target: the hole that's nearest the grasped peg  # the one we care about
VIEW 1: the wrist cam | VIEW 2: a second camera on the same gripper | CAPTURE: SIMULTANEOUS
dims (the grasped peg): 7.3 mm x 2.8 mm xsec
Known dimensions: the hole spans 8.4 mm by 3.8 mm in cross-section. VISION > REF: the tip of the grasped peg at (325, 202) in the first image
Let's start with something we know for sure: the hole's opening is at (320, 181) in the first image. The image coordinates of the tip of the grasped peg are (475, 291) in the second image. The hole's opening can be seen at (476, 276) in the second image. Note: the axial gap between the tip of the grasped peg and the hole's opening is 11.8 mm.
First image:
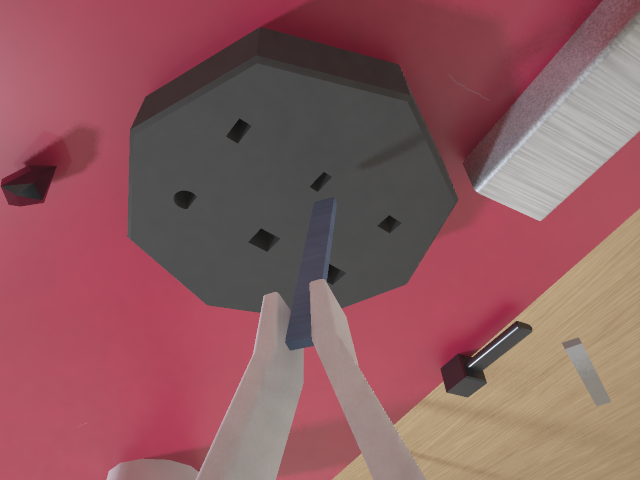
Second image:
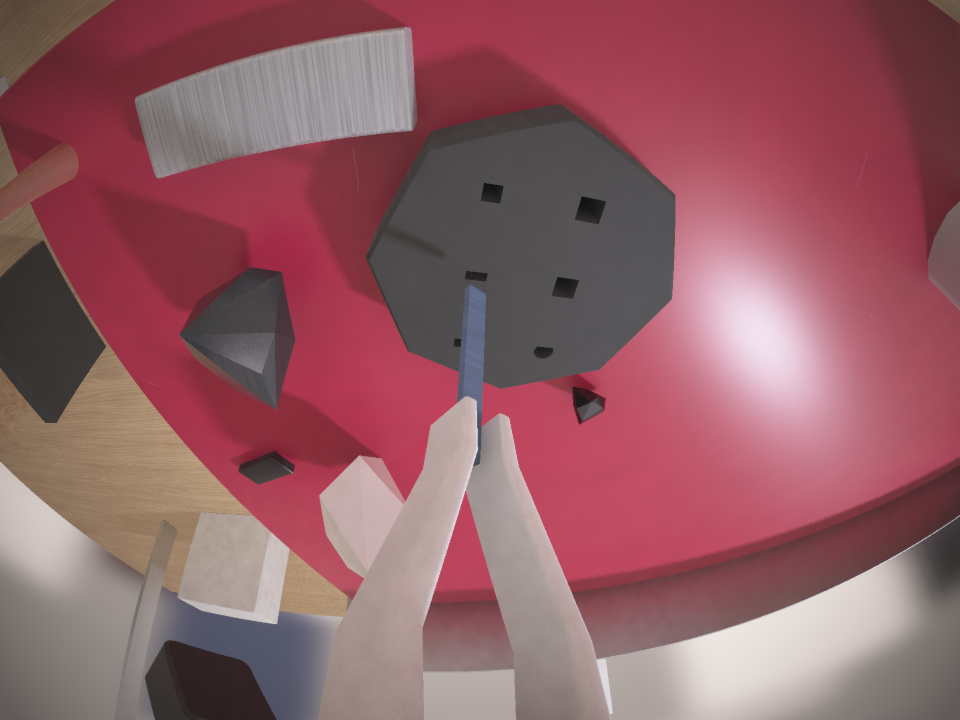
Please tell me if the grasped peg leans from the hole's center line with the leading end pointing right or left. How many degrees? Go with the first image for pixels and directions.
right, 7.2 deg

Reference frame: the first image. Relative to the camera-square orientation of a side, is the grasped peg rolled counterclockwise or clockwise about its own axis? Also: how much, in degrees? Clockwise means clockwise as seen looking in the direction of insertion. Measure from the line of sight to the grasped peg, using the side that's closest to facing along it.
counterclockwise, 28.7 deg

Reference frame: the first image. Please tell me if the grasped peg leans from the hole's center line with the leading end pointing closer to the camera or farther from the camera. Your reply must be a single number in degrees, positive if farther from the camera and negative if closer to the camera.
9.5

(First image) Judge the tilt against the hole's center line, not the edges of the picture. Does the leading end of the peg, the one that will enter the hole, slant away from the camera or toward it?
away

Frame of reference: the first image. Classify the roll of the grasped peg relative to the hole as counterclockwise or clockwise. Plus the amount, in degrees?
clockwise, 30.5 deg

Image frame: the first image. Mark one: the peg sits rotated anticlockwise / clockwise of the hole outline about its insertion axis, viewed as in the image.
clockwise
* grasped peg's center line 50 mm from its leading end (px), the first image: (308, 301)
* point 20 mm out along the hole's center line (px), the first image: (323, 218)
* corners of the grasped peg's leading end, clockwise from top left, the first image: (314, 202), (334, 196), (337, 203), (316, 209)
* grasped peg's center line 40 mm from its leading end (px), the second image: (470, 386)
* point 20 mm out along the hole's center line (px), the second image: (477, 307)
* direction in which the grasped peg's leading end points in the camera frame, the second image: [0.03, -0.81, 0.58]
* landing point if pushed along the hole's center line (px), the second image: (474, 274)
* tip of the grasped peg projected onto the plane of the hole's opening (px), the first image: (323, 181)
